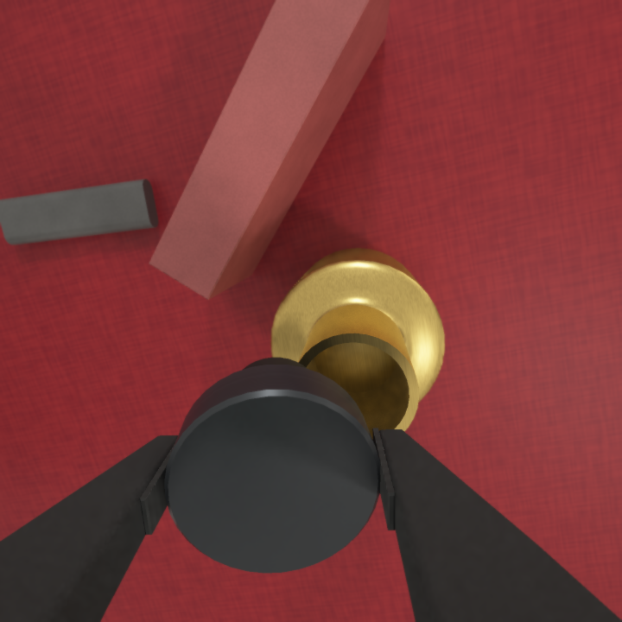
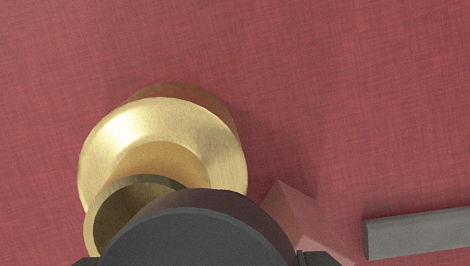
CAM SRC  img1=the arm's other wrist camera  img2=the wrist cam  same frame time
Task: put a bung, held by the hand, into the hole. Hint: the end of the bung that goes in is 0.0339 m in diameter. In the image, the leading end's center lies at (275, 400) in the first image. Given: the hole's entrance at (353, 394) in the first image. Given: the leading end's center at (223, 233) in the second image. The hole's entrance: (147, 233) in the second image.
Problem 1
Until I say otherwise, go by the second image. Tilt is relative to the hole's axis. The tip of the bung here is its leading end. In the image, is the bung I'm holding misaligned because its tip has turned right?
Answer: Yes
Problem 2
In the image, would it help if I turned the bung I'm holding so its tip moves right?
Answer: No
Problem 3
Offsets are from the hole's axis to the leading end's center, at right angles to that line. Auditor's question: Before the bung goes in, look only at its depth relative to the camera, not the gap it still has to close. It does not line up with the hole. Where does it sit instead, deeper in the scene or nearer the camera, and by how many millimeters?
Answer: Nearer the camera, 4.6 mm
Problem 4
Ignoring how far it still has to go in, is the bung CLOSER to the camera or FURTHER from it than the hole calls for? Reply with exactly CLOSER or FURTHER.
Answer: CLOSER
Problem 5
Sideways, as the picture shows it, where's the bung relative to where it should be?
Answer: Too far right
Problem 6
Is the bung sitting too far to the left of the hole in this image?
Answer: No
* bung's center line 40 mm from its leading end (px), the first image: (275, 488)
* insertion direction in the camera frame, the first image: [0.12, -0.23, 0.97]
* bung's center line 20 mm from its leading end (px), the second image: (210, 264)
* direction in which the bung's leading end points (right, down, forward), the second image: [0.14, -0.18, 0.97]
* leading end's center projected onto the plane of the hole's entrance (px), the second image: (222, 227)
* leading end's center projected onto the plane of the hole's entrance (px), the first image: (277, 394)
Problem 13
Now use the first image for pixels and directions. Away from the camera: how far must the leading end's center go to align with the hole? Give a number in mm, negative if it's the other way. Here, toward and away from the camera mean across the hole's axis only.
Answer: -6.7
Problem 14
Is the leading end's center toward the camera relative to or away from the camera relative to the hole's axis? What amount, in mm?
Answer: away, 6.7 mm
